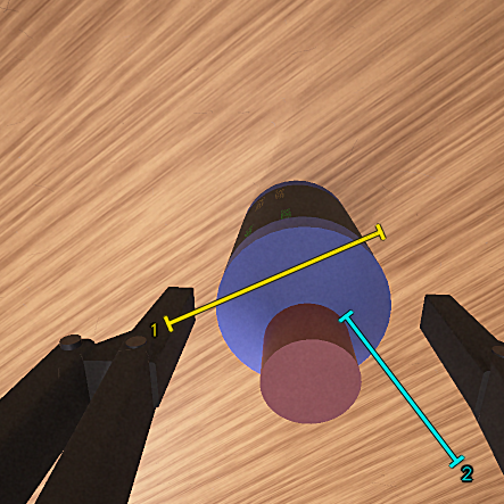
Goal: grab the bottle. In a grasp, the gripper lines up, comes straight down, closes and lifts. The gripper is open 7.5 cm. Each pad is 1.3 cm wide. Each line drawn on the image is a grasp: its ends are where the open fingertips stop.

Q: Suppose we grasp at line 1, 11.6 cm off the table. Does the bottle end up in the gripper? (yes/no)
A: no
